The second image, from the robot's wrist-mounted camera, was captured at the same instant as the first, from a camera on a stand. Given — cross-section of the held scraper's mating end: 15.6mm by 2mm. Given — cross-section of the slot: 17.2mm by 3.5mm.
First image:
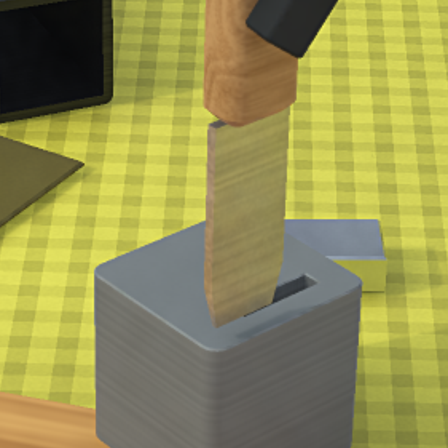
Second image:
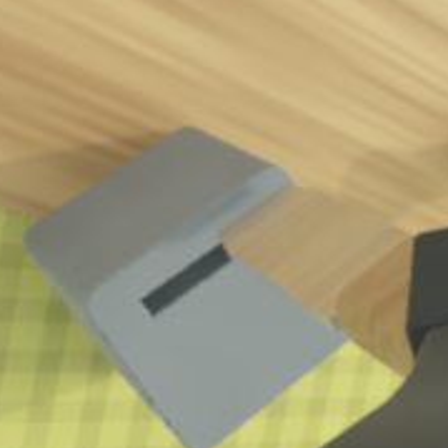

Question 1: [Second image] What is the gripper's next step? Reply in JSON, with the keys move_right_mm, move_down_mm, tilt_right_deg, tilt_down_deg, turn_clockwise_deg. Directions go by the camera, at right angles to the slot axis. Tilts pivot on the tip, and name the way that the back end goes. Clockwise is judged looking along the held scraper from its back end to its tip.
{"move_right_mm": -8.4, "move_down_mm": 9.0, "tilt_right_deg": 0, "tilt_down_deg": 0, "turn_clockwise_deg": 0}
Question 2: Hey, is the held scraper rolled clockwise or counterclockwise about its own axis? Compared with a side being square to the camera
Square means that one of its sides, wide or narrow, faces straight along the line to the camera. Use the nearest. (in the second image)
clockwise
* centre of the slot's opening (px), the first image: (275, 294)
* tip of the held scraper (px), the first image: (242, 314)
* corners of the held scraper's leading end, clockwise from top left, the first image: (212, 325), (267, 300), (271, 303), (216, 328)
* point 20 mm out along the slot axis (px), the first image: (279, 193)
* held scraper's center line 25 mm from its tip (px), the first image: (247, 184)
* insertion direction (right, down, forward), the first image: [-0.05, 0.83, 0.55]
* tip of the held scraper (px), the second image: (252, 211)
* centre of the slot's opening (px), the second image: (195, 274)
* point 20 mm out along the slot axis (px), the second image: (251, 317)
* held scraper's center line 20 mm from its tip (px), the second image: (314, 247)
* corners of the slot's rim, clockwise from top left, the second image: (140, 300), (237, 231), (247, 249), (152, 318)
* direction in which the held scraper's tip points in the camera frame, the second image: [-0.57, -0.24, 0.79]
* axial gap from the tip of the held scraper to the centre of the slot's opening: 3 mm
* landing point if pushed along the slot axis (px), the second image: (244, 207)
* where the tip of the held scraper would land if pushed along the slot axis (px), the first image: (241, 328)
